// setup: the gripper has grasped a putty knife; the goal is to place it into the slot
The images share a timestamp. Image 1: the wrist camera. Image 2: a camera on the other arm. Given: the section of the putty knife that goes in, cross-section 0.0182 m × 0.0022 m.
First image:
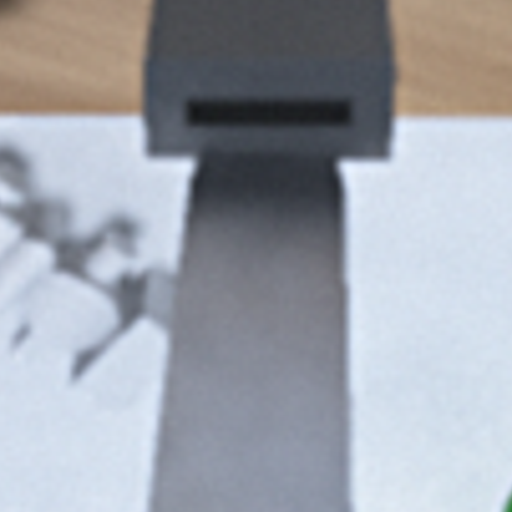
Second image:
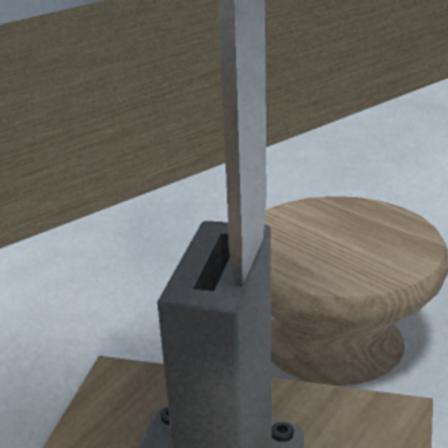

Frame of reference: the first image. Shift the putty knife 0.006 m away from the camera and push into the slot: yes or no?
No. That move goes the wrong way. Shift the putty knife 0.006 m toward the camera. Then push it straight in.
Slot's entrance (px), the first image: [268, 112]
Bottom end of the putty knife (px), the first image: [268, 156]
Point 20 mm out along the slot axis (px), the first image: [266, 198]
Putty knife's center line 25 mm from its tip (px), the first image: [262, 269]
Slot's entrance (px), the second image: [217, 260]
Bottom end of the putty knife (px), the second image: [249, 261]
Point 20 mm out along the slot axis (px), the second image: [212, 154]
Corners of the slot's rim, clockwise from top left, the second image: [220, 233], [240, 234], [214, 291], [192, 289]
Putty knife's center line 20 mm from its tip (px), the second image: [247, 155]
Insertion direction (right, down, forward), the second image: [0.07, 0.81, 0.58]
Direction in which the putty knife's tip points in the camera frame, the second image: [0.07, 0.80, 0.59]
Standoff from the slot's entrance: 0.000 m
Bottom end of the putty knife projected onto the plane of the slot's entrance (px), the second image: [249, 263]
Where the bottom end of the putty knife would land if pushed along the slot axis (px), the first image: [268, 155]
